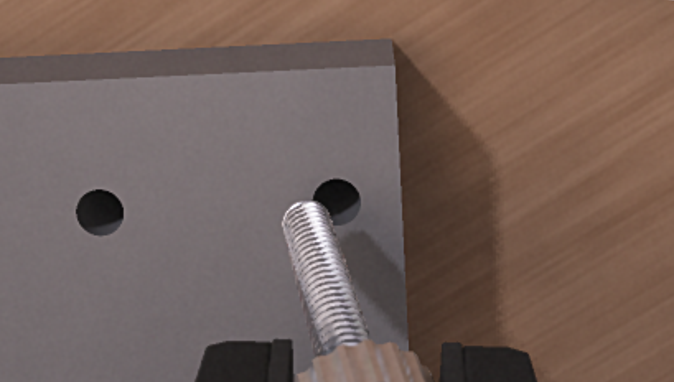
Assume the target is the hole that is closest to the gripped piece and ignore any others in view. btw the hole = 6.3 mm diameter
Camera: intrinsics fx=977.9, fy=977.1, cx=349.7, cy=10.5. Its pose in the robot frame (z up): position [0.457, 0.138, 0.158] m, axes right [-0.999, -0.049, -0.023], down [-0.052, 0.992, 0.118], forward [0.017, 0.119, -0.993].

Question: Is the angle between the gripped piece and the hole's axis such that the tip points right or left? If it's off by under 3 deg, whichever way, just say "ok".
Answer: Left

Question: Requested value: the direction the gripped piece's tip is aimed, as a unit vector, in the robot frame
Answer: [0.23, -0.21, -0.95]

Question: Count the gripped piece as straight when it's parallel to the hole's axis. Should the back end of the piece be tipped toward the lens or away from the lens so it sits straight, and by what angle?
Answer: Toward the lens, 11°

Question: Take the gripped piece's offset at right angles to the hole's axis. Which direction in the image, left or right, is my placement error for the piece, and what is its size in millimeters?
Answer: Left, 3.5 mm

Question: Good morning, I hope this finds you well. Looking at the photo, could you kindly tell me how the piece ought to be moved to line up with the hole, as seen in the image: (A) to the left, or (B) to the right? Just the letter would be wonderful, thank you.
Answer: B

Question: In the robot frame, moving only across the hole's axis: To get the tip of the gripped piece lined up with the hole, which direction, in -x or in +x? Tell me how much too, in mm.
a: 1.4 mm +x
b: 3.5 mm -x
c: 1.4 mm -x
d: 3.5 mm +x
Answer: b

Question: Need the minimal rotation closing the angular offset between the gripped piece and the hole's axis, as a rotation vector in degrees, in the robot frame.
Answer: [12, 13, 0]
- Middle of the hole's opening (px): (336, 202)
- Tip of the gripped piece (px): (305, 220)
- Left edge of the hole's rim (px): (312, 198)
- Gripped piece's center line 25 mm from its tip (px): (344, 354)
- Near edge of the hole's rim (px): (340, 179)
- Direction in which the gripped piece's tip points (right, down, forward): [-0.20, -0.33, 0.92]
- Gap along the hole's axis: 7.8 mm
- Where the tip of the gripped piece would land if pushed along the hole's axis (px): (309, 200)
